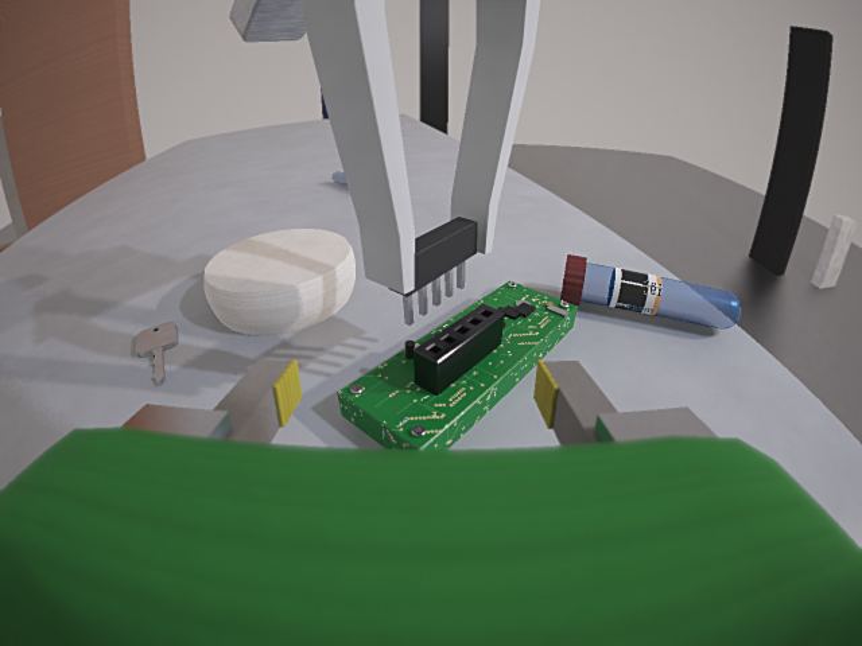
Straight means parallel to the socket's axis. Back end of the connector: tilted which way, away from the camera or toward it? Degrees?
Toward the camera, 3°

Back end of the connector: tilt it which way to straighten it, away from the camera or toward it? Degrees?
Away from the camera, 3°

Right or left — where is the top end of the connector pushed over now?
It is pushed over to the left.

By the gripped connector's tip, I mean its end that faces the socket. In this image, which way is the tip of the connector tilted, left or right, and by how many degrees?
Right, 2 degrees

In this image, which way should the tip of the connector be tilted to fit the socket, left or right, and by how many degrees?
Left, 2 degrees

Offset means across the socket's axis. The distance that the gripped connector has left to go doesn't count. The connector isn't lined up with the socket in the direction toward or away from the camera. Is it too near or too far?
Too far

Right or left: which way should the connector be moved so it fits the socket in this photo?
right
